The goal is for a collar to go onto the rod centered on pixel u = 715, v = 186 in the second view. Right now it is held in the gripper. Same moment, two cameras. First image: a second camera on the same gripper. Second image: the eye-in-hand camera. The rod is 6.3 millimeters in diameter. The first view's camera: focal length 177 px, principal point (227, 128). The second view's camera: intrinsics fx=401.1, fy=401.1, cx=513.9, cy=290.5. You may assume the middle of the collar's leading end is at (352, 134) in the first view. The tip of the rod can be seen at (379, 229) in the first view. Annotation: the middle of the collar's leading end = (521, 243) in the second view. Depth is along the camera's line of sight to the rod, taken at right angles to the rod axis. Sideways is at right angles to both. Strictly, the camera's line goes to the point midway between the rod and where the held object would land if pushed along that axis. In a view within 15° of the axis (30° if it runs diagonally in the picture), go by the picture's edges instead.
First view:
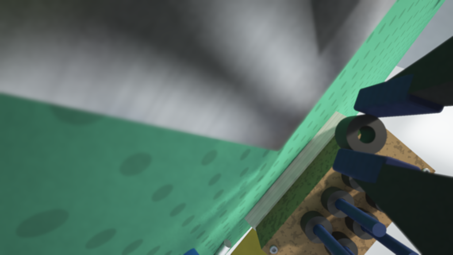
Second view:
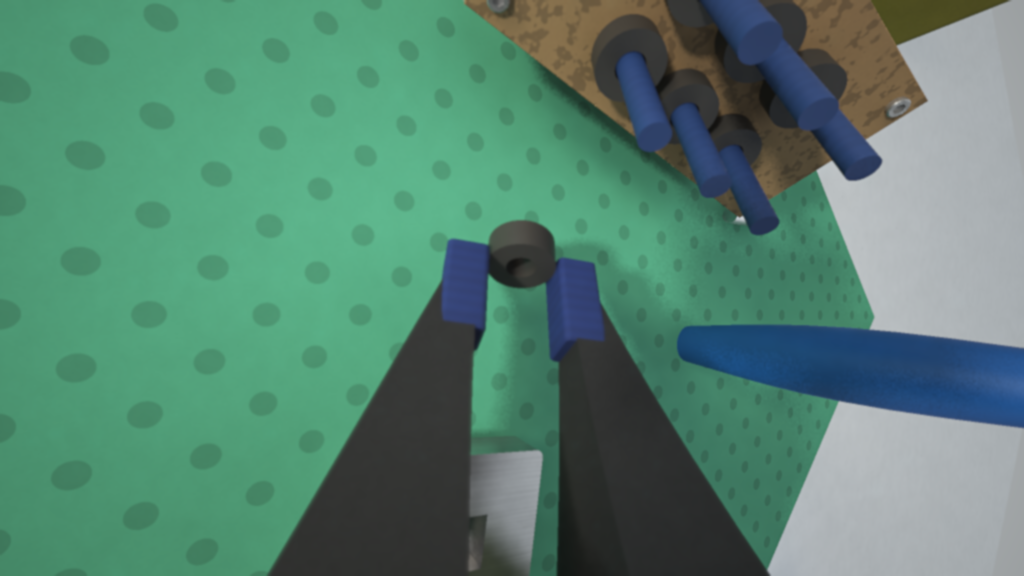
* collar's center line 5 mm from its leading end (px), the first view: (361, 134)
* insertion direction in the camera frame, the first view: [0.00, 0.00, 1.00]
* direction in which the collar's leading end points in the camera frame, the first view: [-0.01, 0.03, 1.00]
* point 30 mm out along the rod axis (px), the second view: (766, 302)
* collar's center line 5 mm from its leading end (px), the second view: (521, 258)
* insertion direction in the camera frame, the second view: [0.00, -0.81, 0.58]
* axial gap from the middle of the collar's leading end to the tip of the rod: 0.0013 m
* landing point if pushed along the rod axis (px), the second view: (521, 239)
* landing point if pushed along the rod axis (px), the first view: (350, 134)
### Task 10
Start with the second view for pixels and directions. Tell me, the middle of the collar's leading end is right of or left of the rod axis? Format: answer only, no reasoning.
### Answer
left
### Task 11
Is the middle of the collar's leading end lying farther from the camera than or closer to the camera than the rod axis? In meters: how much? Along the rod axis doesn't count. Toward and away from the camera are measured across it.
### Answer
farther, 0.0021 m
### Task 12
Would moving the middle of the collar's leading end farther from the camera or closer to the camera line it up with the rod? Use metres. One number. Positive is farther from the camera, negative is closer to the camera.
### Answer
-0.0021
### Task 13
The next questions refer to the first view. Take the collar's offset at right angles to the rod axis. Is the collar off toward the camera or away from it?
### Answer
toward
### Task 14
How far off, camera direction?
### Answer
27.5 mm too close to the camera.
